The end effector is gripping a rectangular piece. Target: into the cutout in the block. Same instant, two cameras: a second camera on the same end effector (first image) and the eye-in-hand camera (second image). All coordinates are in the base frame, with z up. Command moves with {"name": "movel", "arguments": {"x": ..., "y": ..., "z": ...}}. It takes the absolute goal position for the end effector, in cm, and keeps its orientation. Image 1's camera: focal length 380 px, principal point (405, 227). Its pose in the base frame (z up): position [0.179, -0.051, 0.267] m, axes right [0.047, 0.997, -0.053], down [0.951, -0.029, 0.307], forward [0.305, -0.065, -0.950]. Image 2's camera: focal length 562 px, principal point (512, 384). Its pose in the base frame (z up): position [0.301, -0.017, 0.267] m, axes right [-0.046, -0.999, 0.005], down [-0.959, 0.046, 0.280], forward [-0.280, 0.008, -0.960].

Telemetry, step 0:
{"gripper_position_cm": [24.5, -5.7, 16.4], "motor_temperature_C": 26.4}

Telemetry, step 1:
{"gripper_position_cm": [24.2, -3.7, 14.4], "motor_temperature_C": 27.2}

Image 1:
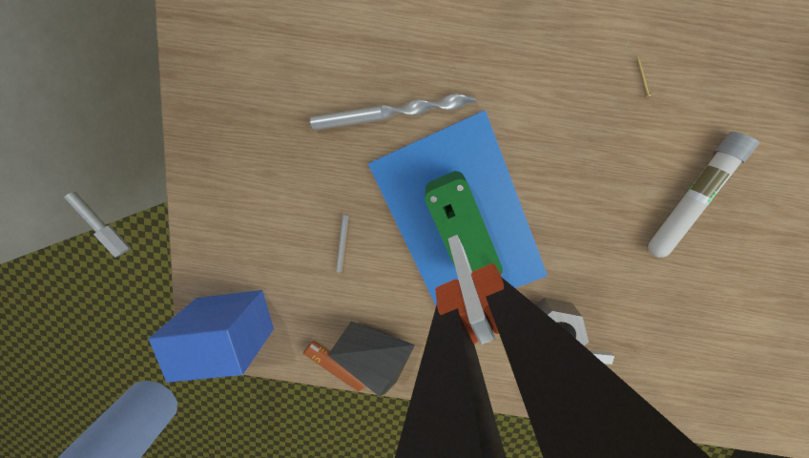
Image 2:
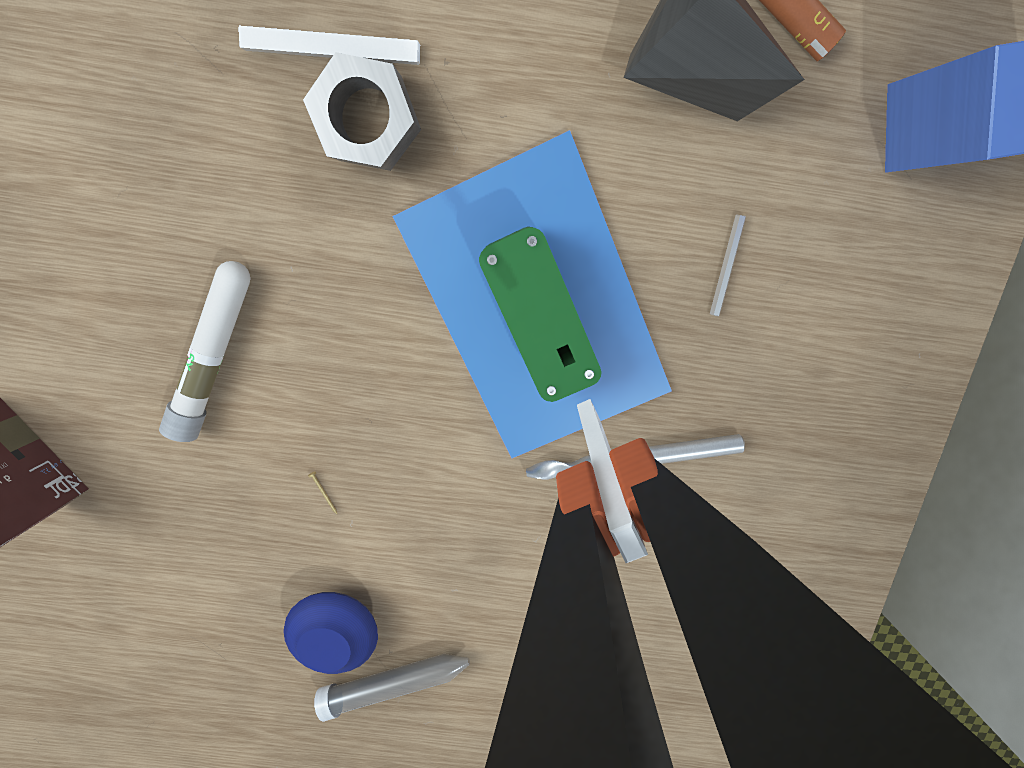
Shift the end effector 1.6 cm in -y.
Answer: {"name": "movel", "arguments": {"x": 24.2, "y": -5.3, "z": 14.4}}
